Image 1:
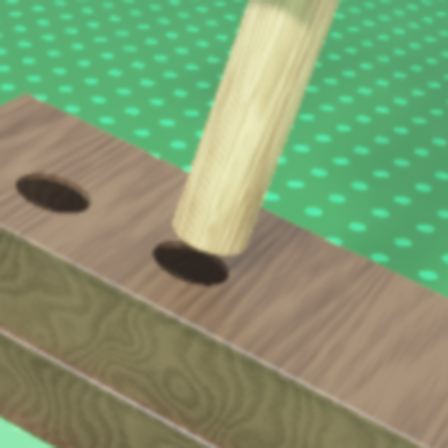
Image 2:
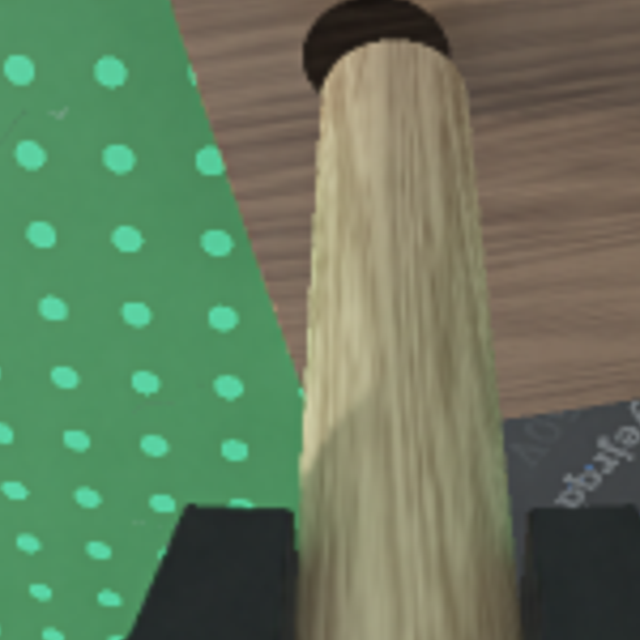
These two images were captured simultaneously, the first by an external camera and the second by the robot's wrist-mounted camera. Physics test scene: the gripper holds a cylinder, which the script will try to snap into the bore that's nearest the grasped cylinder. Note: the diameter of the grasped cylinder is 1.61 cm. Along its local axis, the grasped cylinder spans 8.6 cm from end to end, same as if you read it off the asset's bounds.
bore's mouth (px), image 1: (191, 262)
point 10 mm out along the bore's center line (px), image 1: (205, 223)
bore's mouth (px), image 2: (376, 57)
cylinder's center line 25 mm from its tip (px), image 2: (397, 257)

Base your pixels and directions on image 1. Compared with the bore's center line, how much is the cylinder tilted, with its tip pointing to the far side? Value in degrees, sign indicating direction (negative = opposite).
0
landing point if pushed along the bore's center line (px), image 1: (199, 262)
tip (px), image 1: (209, 233)

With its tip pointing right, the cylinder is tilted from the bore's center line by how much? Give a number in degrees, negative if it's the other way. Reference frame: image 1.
0

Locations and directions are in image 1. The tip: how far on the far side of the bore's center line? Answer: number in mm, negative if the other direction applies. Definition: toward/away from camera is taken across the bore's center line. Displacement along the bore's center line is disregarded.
1

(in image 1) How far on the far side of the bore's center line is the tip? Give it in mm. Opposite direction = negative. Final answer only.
1
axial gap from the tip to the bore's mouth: 7 mm
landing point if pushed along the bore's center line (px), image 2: (393, 63)
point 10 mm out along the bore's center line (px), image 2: (376, 109)
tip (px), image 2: (394, 101)
